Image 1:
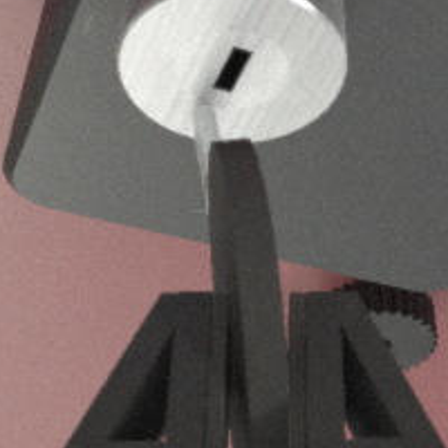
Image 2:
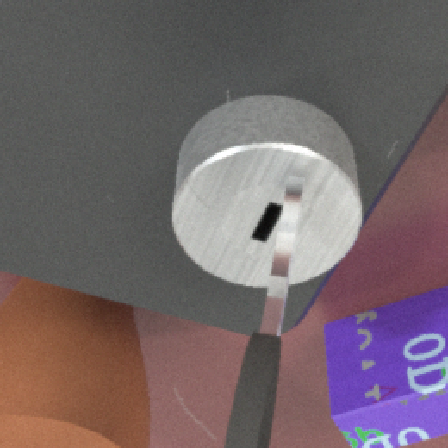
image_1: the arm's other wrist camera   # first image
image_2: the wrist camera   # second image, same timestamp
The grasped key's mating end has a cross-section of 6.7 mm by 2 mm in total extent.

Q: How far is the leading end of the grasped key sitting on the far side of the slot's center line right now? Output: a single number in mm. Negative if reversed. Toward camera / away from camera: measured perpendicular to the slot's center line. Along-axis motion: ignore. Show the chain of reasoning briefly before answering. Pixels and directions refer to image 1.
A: Image 1: tip at (202, 121), slot at (232, 69)
Image 2: tip at (297, 180), slot at (267, 222)
Let g be the gap along the axis, d the offset away from image 1's camera, and s the offset to the right in image 1
s ≈ -3.0 mm
In image 1 it looks 6.0 mm out along the axis: 0.72 g + 0.69 d + 0.01 s = 6.0
In image 2 it looks -5.3 mm out along the axis: 0.66 g - 0.75 d - 0.08 s = -5.3
Solving: g = 0.7 mm, d = 8.0 mm
Answer: 8.0
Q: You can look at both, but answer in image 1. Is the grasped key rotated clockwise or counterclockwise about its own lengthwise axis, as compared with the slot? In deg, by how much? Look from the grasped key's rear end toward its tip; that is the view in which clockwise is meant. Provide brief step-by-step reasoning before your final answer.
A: Across its tip, its midline runs from (193, 122) to (210, 120)
Matched to the slot, that would run from (193, 119) to (210, 123)
So it's rolled about 21° counterclockwise
Answer: 21° counterclockwise
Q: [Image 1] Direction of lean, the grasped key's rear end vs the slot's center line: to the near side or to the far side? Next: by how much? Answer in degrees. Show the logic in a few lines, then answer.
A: If it were straight, the grasped key would be seen about 49° from end-on
It's seen about 26° from end-on
Its rear end leans 49 - 26 = 23° to the near side, so its tip points to the far side
Answer: 23° to the near side
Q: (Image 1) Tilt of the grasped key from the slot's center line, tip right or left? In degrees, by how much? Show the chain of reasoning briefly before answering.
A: Tip at (202, 121)
30 mm back along its center line: (235, 268)
If it were straight, that would be at (181, 365)
The difference has a component of 46.2 px right
At about 10.98 px/mm, that's 46.2 / 10.98 = 4.2 mm
Its rear end leans asin(4.2 / 30) = 8° that way, so its tip points left
Answer: 8° left
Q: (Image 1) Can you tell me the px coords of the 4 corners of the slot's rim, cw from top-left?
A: (233, 45), (253, 51), (231, 92), (211, 87)
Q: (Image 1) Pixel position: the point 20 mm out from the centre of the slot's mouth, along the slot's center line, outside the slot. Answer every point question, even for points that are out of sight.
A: (223, 219)
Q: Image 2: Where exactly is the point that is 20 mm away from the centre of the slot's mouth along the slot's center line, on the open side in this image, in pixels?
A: (269, 335)
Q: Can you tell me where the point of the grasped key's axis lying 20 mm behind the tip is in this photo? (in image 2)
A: (271, 327)
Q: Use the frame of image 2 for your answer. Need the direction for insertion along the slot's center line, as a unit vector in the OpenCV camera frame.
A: [-0.04, -0.62, 0.78]
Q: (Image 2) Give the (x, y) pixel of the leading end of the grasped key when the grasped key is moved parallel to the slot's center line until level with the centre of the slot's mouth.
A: (296, 177)
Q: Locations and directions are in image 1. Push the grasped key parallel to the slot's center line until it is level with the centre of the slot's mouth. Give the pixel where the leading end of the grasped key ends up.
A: (202, 116)
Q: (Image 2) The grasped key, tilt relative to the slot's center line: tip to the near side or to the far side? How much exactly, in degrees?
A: 22° to the near side
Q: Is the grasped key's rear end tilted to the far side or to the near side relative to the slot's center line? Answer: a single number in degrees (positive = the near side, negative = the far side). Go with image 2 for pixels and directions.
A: -22
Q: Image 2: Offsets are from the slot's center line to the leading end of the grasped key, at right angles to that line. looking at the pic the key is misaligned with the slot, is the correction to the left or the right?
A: to the left
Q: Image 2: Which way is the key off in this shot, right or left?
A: It's off to the right.
